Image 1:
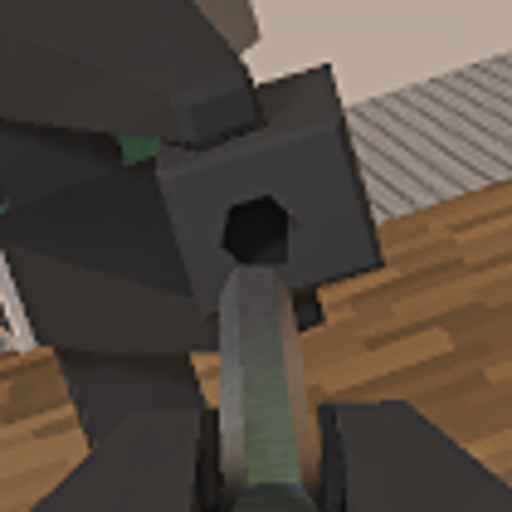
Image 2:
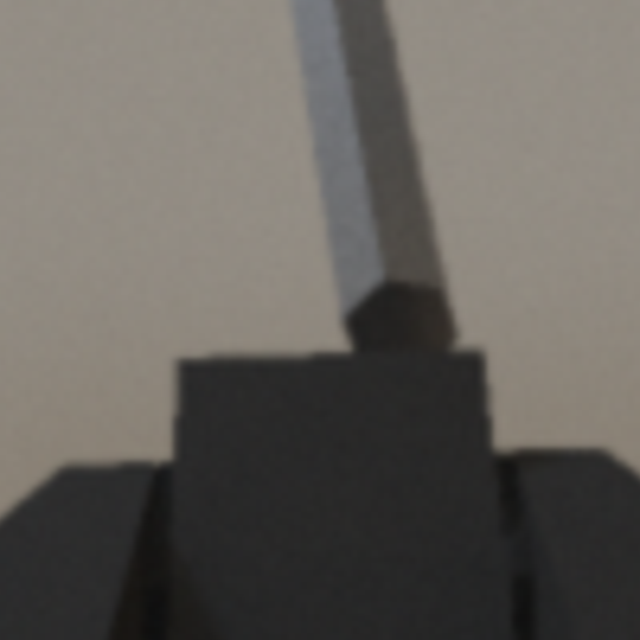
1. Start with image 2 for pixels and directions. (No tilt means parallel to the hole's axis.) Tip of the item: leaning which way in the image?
Right

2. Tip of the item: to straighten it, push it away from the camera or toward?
Away

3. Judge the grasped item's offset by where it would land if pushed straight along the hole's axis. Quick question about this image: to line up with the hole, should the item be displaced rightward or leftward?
It should be displaced leftward.

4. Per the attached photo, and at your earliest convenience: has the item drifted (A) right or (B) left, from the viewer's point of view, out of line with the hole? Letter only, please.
A

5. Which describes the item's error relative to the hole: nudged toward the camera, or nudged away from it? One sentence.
It's nudged toward the camera.

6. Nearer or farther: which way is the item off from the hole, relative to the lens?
Nearer
